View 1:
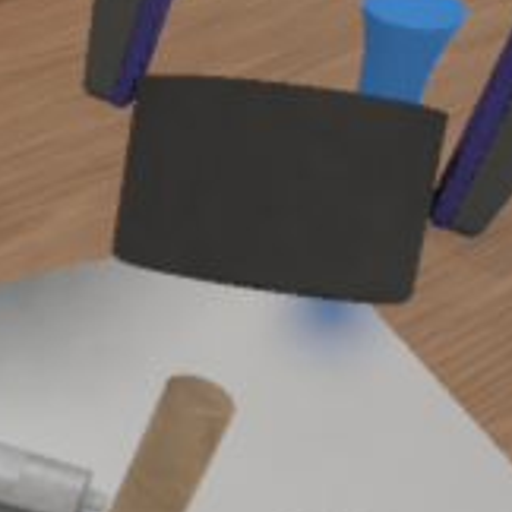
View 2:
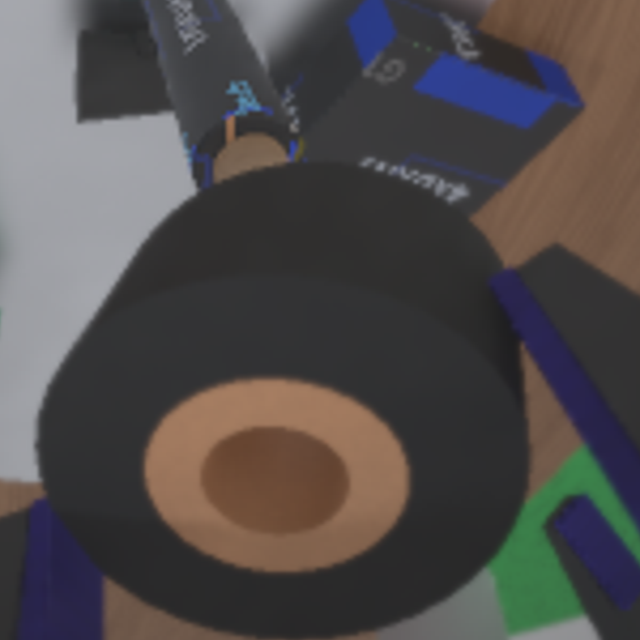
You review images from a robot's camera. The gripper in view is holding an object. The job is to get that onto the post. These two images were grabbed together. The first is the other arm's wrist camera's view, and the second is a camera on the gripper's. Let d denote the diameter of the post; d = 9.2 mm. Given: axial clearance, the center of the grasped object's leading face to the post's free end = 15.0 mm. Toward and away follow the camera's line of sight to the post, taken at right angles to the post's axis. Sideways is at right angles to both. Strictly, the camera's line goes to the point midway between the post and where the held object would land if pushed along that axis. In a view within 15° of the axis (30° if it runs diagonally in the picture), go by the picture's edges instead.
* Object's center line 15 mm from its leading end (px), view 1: (279, 151)
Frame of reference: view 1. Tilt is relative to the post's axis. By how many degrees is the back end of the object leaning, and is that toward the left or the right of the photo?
15.2°, toward the left.
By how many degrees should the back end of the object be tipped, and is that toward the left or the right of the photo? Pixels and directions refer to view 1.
15.2°, toward the right.
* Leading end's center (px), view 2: (314, 337)
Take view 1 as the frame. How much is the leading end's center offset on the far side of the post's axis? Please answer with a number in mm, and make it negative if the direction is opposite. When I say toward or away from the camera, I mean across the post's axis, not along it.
3
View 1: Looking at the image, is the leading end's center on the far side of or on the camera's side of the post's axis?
Far side
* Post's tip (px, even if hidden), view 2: (293, 273)
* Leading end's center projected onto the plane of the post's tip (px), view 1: (208, 382)
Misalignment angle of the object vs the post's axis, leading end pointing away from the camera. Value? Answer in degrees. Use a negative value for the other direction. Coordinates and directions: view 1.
-14.9
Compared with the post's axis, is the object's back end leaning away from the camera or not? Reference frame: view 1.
Yes
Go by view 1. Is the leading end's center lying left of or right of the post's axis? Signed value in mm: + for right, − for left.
0
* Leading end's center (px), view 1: (257, 279)
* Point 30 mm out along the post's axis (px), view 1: (307, 169)
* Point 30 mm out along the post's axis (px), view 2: (371, 469)
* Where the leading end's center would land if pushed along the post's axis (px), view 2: (281, 251)
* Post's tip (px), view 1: (203, 392)
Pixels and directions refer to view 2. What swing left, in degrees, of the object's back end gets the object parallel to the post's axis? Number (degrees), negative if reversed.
-17.1
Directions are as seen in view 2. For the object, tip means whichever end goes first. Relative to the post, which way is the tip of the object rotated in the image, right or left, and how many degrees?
Right, 17.1 degrees
